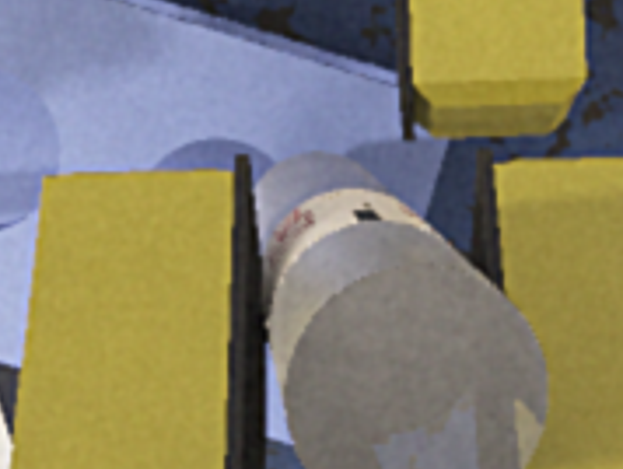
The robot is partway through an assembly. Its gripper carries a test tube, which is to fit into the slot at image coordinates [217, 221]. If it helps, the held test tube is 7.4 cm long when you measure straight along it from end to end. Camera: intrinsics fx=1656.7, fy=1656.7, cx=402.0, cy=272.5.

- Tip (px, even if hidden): (316, 221)
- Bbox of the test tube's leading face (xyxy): [253, 158, 379, 283]
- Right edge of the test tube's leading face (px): (380, 220)
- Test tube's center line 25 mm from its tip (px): (338, 258)
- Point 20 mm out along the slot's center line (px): (206, 255)
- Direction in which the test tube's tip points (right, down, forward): [-0.12, -0.15, 0.98]
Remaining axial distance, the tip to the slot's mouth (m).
Unclear when looking along the axis: about 0.0000 to 0.0140 m. A side view would help.
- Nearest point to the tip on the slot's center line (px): (215, 227)
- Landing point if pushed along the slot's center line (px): (316, 215)
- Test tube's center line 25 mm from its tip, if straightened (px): (320, 266)
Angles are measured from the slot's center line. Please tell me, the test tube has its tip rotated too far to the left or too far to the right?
Too far to the left.
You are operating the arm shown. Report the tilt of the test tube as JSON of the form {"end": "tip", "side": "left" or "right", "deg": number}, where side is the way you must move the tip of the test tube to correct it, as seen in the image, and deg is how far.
{"end": "tip", "side": "right", "deg": 3}
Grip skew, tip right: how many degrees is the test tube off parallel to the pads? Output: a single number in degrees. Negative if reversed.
-5
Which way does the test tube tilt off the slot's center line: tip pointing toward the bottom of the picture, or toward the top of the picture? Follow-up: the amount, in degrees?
Down, 1°
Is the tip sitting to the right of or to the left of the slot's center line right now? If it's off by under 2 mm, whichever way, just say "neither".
Right
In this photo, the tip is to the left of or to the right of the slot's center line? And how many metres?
Right, 0.0095 m
